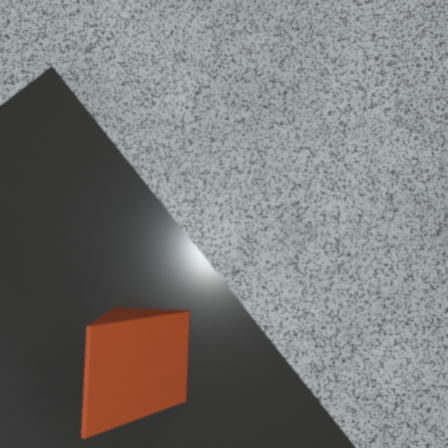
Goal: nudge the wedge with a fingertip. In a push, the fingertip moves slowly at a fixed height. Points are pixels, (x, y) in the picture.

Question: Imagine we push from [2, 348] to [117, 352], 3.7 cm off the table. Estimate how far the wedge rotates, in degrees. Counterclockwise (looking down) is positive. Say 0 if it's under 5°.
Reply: -26
